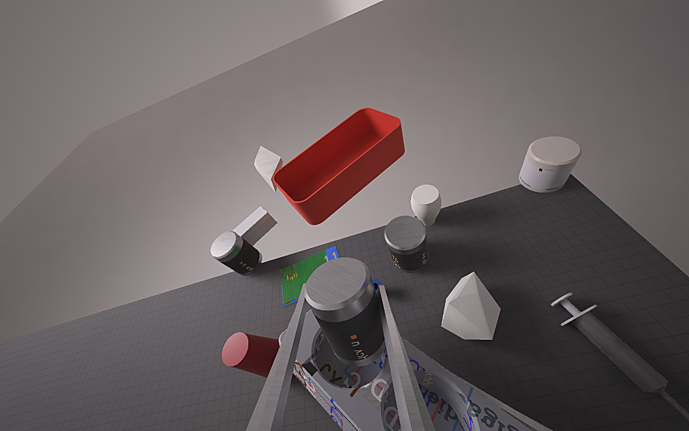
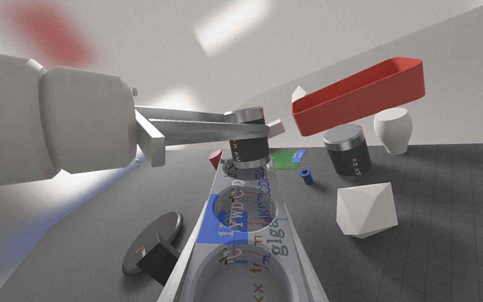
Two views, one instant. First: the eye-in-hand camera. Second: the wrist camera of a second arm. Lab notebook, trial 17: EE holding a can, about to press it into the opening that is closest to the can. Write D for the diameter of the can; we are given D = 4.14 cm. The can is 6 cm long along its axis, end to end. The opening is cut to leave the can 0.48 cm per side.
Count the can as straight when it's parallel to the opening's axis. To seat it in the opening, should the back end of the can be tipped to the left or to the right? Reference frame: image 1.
right
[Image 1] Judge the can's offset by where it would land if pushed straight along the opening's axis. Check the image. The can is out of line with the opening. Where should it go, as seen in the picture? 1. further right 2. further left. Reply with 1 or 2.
2
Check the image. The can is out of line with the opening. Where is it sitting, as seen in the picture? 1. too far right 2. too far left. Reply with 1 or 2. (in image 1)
1
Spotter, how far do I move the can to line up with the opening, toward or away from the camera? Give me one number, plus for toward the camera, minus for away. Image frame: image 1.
+4 mm
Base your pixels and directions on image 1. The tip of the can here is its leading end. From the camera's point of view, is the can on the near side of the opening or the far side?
The far side.
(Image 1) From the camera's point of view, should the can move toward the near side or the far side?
Toward the near side.
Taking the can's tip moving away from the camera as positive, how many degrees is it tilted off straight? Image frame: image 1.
2°
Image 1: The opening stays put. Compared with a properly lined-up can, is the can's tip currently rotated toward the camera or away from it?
The tip is rotated 2° away from the camera.
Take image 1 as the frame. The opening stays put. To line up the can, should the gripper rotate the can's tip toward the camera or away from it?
Rotate the tip 2° toward the camera.
